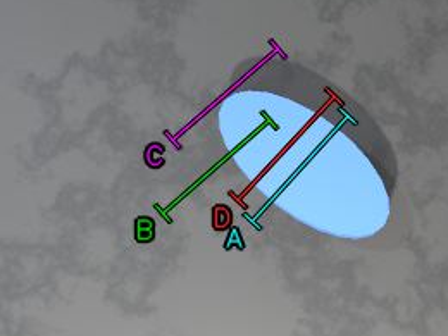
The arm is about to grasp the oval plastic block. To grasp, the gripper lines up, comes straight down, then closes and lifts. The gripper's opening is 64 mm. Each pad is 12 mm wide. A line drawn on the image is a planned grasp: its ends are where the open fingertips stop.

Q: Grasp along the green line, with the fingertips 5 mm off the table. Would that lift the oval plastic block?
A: No
